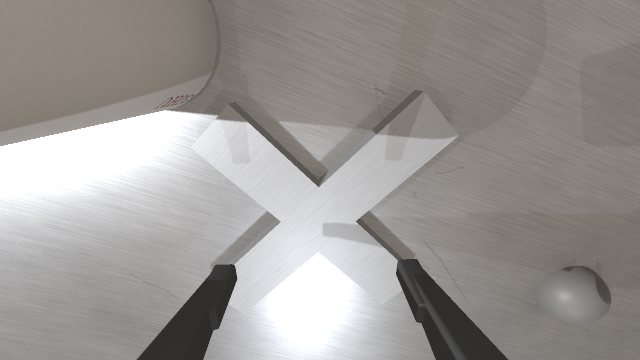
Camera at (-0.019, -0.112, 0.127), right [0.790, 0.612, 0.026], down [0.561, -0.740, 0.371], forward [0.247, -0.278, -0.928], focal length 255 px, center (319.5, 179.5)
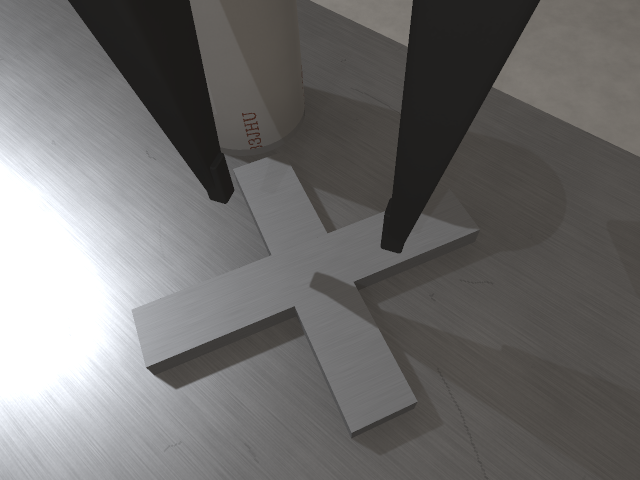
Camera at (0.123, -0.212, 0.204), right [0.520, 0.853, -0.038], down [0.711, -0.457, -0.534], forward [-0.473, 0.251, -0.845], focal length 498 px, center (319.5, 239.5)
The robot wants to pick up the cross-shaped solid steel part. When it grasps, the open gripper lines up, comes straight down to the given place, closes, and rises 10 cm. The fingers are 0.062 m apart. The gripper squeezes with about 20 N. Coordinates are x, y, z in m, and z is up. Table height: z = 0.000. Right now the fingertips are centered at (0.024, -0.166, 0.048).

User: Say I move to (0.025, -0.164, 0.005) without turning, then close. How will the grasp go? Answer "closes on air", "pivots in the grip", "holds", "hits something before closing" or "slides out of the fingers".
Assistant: holds

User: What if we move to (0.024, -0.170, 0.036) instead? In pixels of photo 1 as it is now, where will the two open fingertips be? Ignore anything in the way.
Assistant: (239, 260) and (382, 256)

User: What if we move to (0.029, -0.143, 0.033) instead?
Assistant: (284, 218) and (430, 215)

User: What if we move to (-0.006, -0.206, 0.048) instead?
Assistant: (119, 301) and (274, 296)

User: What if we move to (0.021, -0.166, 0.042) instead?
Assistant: (233, 257) and (386, 253)
